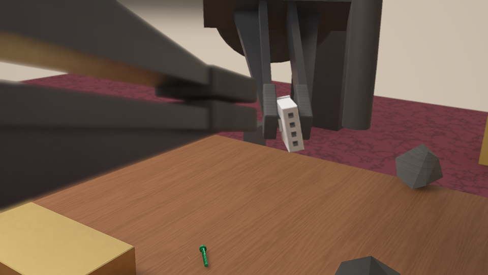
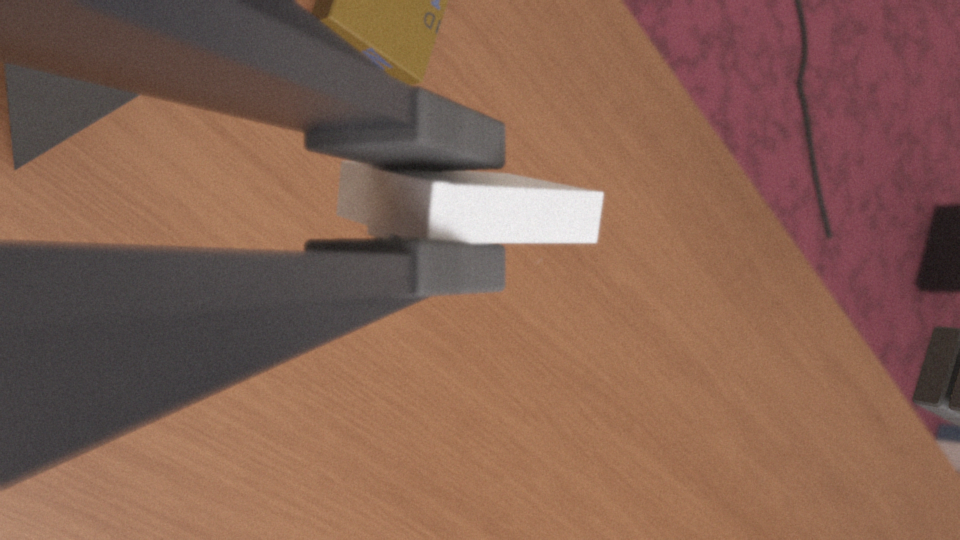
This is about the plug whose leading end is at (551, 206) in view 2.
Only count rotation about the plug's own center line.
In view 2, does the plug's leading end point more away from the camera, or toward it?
away
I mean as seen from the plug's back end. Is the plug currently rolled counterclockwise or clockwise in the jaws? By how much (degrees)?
clockwise, 12°
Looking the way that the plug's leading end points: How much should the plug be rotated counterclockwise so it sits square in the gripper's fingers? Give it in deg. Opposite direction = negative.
12
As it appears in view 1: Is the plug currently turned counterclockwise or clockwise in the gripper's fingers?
counterclockwise
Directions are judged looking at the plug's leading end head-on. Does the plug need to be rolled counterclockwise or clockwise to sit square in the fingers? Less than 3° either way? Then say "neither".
clockwise
